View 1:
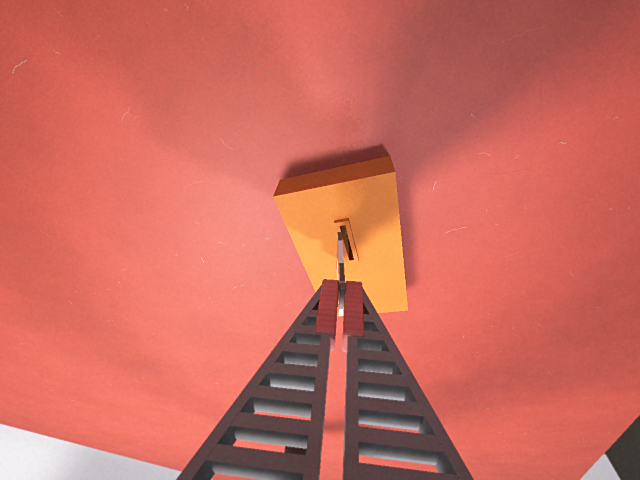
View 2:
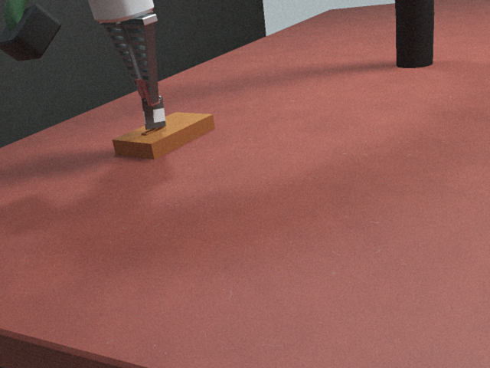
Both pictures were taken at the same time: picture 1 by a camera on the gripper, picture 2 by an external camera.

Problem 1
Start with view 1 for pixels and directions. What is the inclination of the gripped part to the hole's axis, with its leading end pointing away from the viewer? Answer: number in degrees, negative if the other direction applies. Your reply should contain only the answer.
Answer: -7
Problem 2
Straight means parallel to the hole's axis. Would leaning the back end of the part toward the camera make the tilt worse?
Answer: No
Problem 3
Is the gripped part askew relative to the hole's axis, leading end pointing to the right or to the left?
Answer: left
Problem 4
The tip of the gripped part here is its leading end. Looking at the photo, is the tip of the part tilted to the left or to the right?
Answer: To the left.
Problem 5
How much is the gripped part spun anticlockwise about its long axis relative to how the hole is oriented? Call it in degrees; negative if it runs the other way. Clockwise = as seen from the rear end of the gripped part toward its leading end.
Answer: -14
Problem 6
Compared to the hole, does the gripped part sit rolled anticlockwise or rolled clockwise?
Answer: clockwise
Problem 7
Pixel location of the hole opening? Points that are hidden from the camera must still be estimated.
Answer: [347, 243]
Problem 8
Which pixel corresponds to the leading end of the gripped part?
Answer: [338, 247]
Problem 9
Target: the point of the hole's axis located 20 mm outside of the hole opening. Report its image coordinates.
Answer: [347, 272]
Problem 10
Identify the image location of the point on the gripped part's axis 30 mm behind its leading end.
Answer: [341, 299]
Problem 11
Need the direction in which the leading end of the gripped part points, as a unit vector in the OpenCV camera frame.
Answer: [0.01, -0.74, 0.67]
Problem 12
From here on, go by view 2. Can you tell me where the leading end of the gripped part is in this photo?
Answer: [155, 127]
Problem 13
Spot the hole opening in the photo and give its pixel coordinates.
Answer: [153, 129]
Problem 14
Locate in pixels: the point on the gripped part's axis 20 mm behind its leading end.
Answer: [153, 108]
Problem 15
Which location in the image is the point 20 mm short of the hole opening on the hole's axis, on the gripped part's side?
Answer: [149, 110]
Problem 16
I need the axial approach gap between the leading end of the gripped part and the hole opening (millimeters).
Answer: 1.6 mm
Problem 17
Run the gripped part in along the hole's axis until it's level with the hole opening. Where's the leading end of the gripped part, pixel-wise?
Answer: [156, 129]
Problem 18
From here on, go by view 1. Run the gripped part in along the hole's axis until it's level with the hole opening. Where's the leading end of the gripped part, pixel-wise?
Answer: [339, 245]
